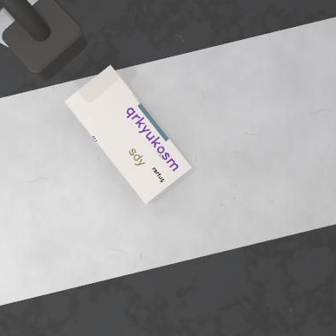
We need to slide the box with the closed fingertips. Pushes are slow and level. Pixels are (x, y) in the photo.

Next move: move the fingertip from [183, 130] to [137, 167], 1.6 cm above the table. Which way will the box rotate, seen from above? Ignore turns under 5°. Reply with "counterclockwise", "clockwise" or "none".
clockwise
